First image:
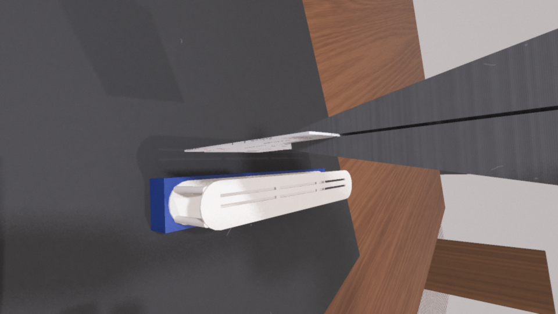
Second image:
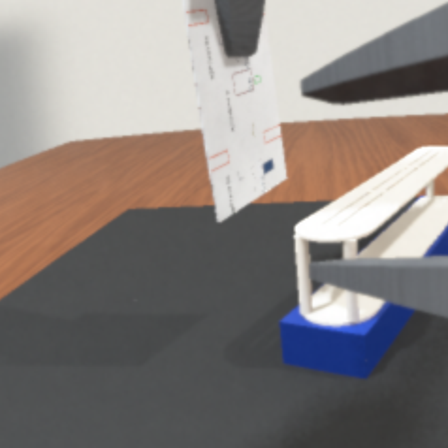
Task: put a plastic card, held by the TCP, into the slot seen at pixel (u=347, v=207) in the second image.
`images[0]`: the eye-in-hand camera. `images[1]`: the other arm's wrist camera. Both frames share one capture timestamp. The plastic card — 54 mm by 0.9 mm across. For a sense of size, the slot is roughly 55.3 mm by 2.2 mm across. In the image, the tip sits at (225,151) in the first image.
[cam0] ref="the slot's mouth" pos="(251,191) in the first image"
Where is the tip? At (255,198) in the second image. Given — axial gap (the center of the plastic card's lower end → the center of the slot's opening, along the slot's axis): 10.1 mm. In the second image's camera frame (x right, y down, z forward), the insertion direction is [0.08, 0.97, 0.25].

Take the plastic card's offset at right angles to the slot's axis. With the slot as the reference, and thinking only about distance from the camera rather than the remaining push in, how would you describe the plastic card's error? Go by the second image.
Closer to the camera than the target
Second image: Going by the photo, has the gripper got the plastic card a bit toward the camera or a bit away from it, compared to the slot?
A bit toward the camera, 14.3 mm.
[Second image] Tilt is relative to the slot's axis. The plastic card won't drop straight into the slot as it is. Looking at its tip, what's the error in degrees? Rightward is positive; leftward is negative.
+2.6°
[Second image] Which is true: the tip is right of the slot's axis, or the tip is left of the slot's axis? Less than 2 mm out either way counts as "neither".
Left
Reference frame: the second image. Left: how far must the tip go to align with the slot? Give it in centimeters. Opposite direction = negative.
-3.85
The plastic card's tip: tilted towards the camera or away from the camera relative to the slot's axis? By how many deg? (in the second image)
4.5 degrees away
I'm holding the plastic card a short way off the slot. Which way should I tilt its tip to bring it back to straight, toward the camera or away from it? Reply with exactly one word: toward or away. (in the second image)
toward
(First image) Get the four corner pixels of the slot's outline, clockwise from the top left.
(220,194), (275,186), (275,189), (220,197)
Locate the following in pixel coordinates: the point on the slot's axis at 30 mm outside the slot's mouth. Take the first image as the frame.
(284,192)
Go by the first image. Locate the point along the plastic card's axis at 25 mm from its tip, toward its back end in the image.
(252,148)
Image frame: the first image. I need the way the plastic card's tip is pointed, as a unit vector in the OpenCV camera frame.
[-0.71, 0.06, 0.70]
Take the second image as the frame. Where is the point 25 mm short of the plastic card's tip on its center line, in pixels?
(246,139)
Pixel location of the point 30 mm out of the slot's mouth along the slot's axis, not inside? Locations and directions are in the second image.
(343,138)
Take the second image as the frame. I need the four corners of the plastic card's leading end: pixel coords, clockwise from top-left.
(219,221), (283,179), (285,179), (221,221)
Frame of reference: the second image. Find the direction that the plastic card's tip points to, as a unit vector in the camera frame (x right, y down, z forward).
[0.13, 0.94, 0.32]
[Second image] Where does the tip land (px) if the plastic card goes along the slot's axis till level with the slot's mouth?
(257,222)
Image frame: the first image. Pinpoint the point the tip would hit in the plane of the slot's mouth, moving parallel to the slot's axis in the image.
(215,152)
